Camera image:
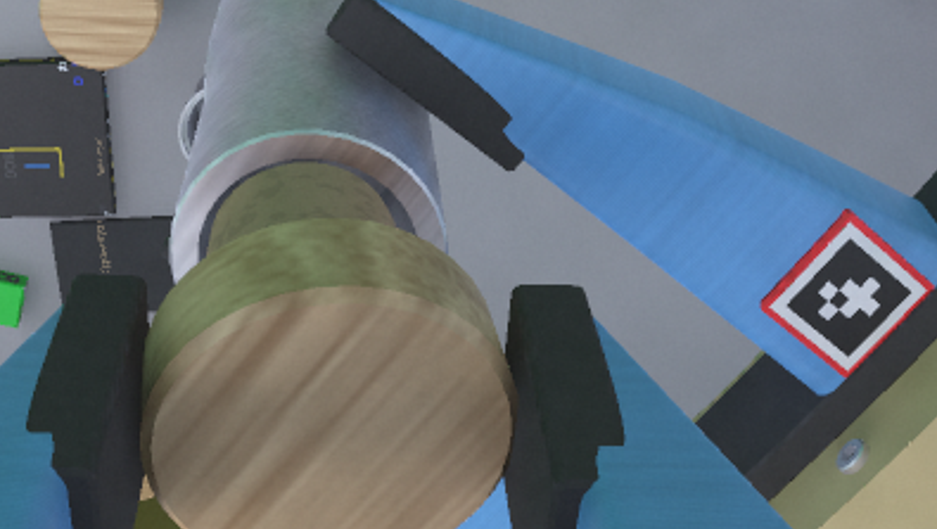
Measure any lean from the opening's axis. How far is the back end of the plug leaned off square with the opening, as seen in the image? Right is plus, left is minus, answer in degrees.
6°
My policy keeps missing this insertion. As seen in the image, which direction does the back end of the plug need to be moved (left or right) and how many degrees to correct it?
Left, 6 degrees
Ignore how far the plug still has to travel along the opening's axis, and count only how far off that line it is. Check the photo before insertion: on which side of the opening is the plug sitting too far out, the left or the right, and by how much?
The left, 1 mm
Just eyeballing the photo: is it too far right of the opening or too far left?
It's too far left.
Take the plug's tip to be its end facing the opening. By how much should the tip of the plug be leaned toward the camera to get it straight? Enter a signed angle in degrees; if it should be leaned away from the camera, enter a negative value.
-3°
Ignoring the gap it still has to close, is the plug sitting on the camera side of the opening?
Yes
